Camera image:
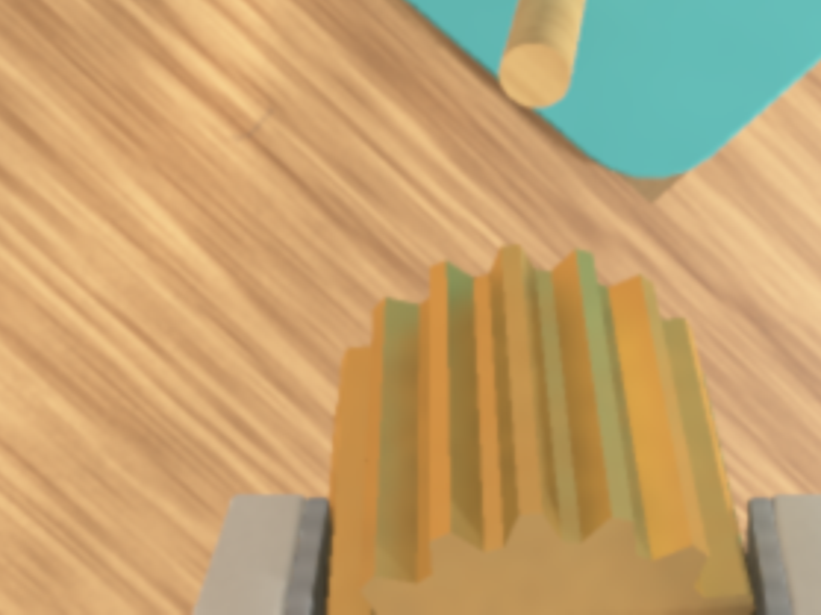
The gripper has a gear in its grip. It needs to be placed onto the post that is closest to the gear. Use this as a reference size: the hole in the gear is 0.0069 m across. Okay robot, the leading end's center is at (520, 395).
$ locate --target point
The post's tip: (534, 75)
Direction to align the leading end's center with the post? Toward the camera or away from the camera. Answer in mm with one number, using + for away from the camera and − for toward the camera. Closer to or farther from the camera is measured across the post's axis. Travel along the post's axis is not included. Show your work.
Leading end at (520, 395), post at (534, 75)
Gap along the axis ≈ 34.6 mm
Pushed straight on, it lands at (570, 113)
Its miss has a component of 29.0 px away from the camera
Scale that way ≈ 10.3 px/mm
Offset = 29.0 / 10.3 = 2.8 mm
Answer: -2.8
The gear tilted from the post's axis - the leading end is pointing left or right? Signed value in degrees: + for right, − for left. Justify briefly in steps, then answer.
Leading end at (520, 395)
10 mm back along its center line: (530, 526)
If it were straight, that would be at (499, 516)
The difference has a component of 32.8 px right
At about 17.33 px/mm, that's 32.8 / 17.33 = 1.9 mm
Its tail end leans asin(1.9 / 10) = 11° that way, so its leading end points left
Answer: -11
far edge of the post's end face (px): (528, 106)
